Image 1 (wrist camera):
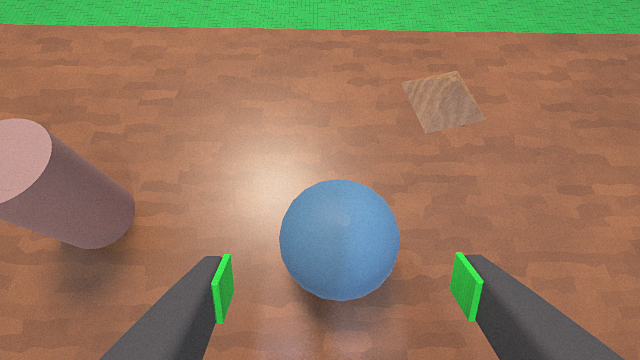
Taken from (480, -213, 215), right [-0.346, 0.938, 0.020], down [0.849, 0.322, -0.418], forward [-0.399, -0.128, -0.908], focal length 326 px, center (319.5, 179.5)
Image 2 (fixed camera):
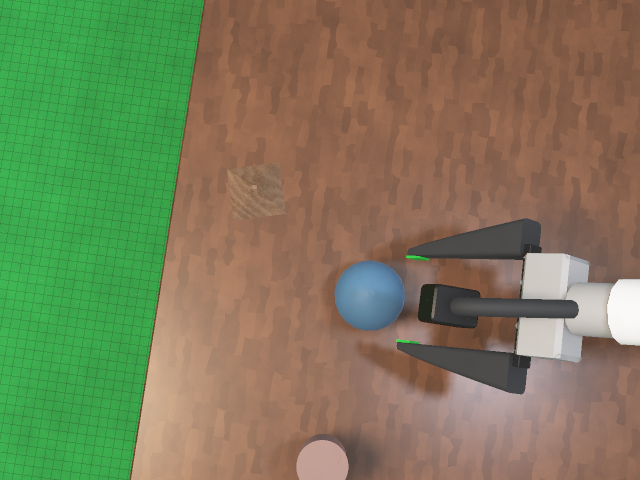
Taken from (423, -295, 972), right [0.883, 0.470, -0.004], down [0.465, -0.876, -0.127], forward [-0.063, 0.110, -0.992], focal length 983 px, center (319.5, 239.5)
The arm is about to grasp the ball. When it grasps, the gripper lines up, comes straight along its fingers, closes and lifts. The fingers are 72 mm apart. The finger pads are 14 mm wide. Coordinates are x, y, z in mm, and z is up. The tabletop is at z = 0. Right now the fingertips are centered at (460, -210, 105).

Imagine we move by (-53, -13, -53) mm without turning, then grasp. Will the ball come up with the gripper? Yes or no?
No

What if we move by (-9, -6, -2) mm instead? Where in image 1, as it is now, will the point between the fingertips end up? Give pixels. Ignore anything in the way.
(335, 240)

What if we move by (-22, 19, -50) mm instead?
(385, 258)
